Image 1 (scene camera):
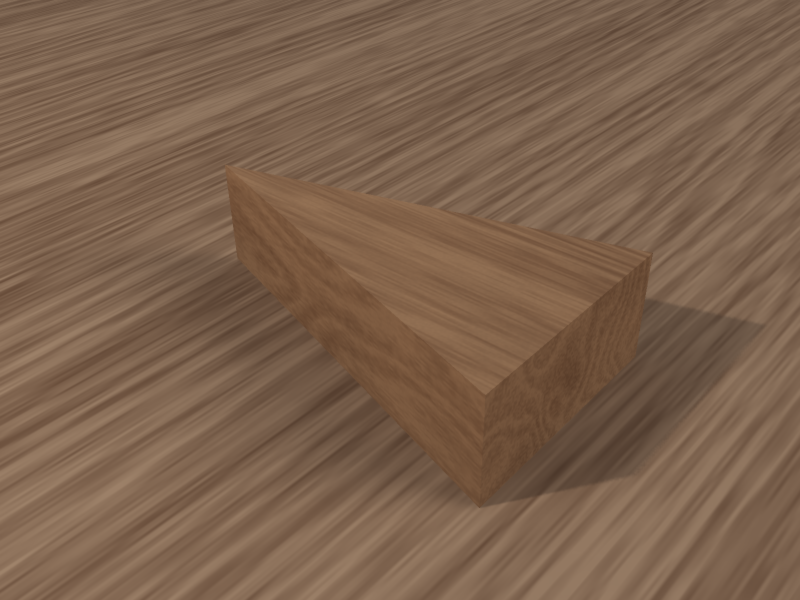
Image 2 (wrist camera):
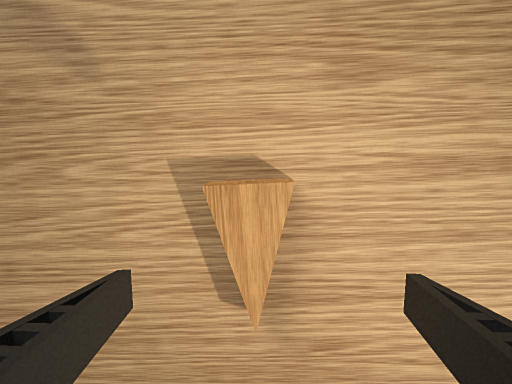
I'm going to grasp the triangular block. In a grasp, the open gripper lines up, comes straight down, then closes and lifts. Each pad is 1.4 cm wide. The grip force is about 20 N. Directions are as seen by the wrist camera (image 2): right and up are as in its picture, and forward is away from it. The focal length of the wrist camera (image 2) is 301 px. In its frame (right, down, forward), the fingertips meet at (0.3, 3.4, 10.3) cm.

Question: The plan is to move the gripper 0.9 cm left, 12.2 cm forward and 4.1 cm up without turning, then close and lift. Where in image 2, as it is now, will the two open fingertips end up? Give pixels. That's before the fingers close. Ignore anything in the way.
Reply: (186, 182) and (311, 182)

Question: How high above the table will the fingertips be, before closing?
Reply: 1.9 cm

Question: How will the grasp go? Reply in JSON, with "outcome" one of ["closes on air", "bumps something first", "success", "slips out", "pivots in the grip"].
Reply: {"outcome": "success"}
